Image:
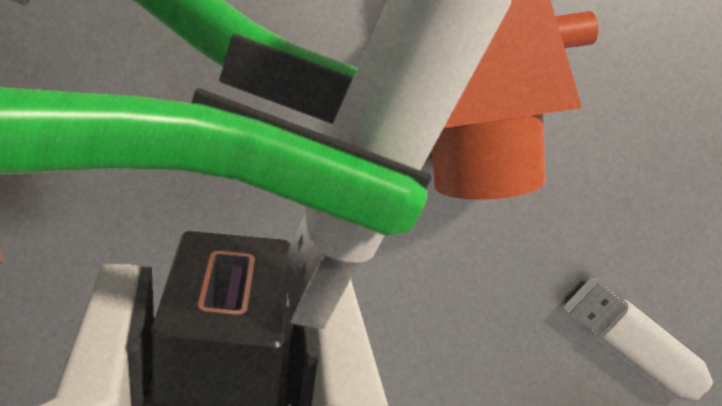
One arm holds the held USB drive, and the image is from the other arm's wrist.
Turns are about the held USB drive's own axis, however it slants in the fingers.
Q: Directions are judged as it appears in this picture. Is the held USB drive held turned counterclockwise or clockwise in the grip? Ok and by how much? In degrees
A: 14° counterclockwise
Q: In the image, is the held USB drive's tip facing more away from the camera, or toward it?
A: away
